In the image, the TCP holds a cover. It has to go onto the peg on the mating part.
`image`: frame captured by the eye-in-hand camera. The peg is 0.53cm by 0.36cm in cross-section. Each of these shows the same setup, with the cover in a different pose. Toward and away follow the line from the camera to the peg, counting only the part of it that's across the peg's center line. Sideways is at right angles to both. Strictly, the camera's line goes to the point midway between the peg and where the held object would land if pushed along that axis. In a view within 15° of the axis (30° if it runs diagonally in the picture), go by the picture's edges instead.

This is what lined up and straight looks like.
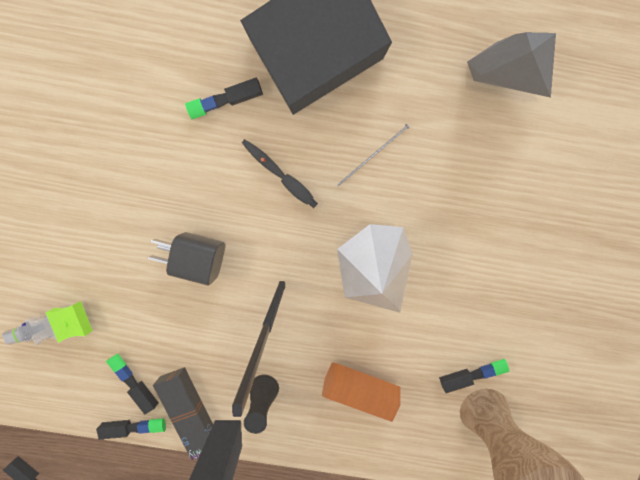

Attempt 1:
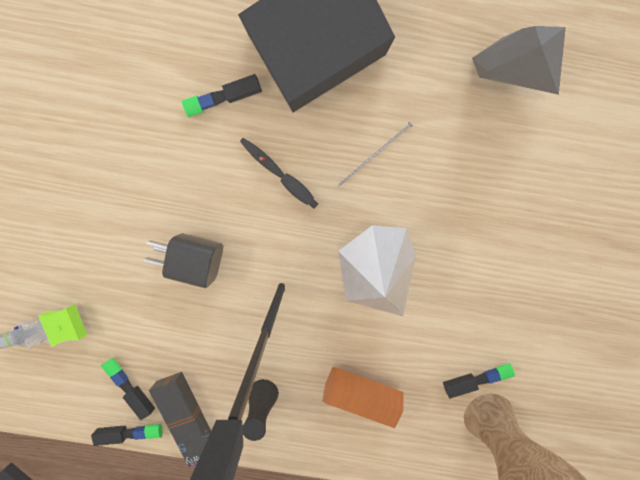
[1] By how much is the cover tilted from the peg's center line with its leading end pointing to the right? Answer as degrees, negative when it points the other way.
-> 0

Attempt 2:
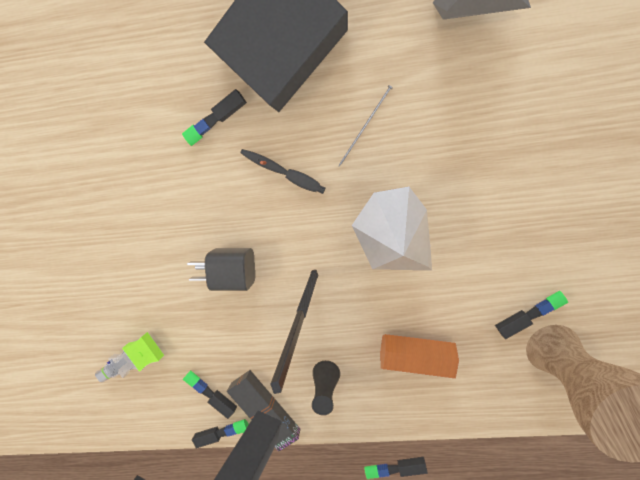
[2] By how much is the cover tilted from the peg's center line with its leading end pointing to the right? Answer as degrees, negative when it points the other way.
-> 10

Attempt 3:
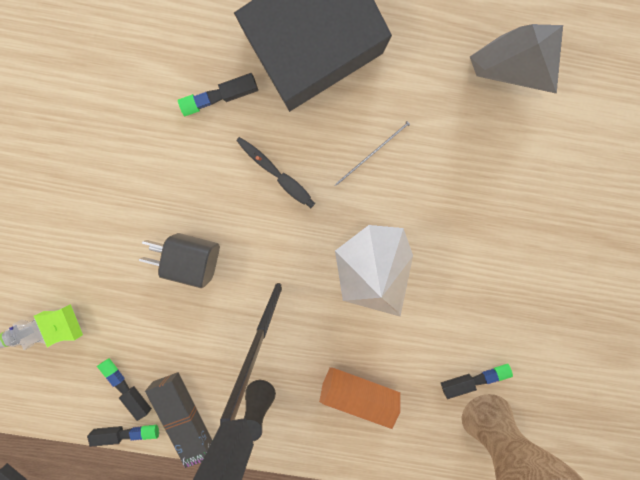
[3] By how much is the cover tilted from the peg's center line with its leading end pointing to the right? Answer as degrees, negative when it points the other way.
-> 4

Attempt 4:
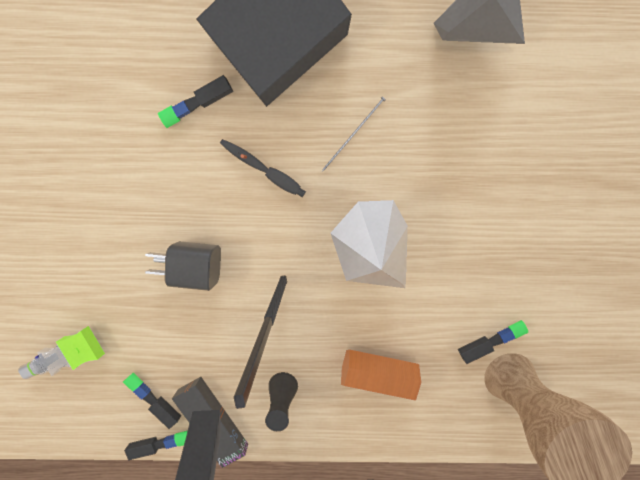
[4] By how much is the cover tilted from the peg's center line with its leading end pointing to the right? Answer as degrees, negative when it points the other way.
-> -11

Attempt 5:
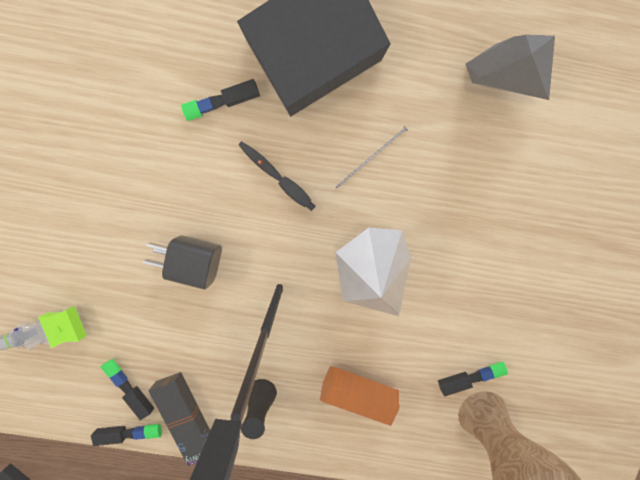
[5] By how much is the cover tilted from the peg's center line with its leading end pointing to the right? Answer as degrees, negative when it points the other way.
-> 0

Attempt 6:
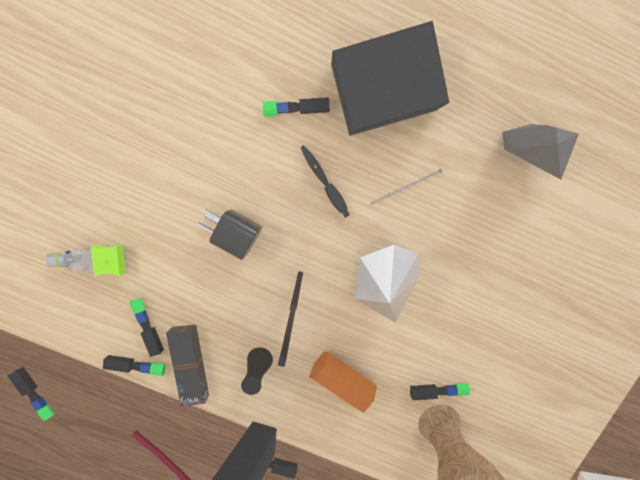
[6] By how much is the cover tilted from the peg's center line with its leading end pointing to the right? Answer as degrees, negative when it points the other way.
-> 15

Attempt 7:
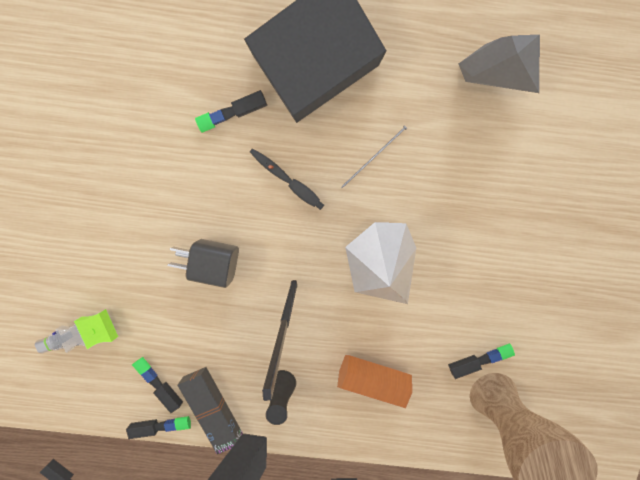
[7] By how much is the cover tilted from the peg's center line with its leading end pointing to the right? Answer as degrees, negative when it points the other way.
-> 14
